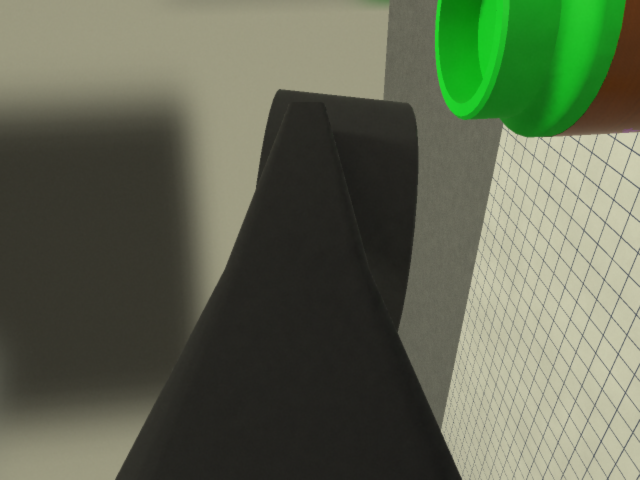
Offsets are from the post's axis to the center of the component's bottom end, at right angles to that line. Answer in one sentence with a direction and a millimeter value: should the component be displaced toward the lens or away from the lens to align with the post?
It should be displaced 24.2 mm away from the lens.

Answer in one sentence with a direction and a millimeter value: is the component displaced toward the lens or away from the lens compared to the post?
It is displaced 24.2 mm toward the lens.

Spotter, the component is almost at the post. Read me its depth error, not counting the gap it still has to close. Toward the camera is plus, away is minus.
+24.2 mm

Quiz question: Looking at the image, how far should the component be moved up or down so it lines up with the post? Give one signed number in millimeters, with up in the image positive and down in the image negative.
+35.9 mm

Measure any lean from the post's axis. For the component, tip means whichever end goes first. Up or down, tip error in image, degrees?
Down 9°

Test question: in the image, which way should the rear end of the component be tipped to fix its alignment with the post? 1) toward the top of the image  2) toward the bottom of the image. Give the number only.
2

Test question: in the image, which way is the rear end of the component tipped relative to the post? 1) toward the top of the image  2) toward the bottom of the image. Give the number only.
1

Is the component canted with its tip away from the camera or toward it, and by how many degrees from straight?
Tip toward the camera, 7°

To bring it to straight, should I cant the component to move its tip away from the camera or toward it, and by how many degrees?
Tip away from the camera, 7°

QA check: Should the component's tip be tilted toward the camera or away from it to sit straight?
The tip should be tilted 7° away from the camera.
